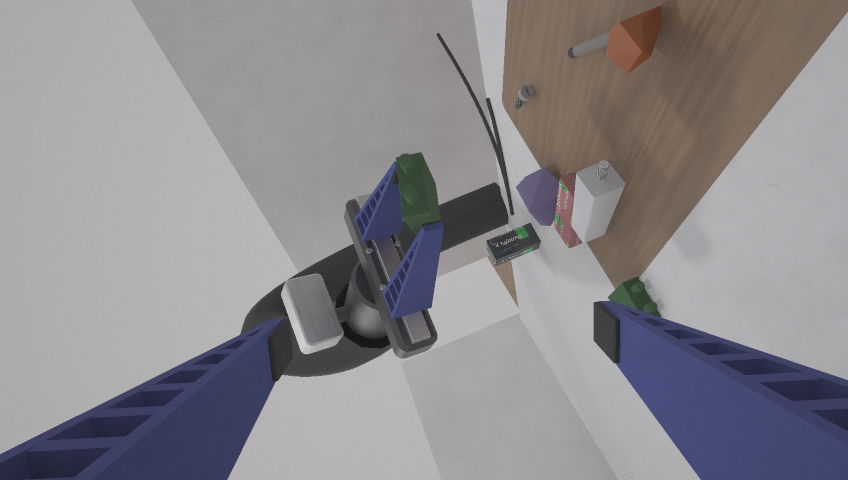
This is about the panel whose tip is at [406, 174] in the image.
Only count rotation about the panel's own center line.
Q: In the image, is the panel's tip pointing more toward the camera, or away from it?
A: toward

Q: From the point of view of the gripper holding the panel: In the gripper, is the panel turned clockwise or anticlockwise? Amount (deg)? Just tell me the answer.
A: anticlockwise, 16°

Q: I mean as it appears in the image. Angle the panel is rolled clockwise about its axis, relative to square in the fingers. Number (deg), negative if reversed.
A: 16
